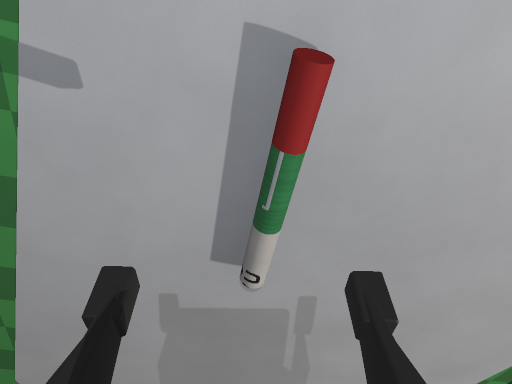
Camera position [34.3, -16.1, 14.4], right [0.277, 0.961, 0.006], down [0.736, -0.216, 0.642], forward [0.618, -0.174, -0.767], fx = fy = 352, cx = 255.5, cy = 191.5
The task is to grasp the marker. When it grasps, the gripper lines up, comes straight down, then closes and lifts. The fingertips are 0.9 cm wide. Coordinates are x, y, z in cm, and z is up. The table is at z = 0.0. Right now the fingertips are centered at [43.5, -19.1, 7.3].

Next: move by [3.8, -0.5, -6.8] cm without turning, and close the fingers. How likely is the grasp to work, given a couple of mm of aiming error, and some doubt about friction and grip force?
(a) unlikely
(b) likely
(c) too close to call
b
